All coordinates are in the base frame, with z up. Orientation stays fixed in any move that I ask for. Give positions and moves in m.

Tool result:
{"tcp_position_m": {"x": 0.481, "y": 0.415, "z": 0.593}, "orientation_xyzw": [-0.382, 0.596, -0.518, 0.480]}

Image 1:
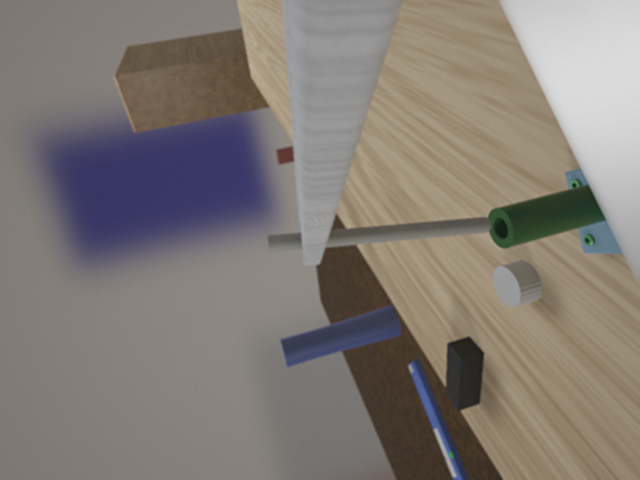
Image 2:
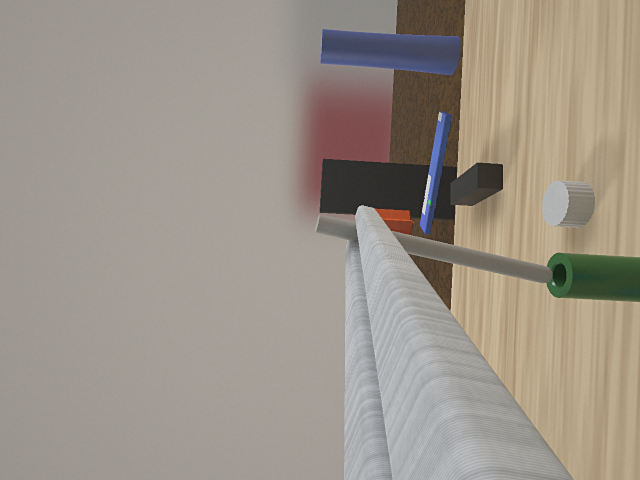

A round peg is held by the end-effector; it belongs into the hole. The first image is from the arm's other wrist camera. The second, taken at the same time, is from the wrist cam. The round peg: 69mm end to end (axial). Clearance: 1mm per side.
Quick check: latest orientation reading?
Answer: [-0.382, 0.596, -0.518, 0.480]

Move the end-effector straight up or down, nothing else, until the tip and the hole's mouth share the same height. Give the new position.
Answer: {"x": 0.481, "y": 0.415, "z": 0.589}

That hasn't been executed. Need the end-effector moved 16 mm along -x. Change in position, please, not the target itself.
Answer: {"x": -0.016, "y": 0.000, "z": 0.000}
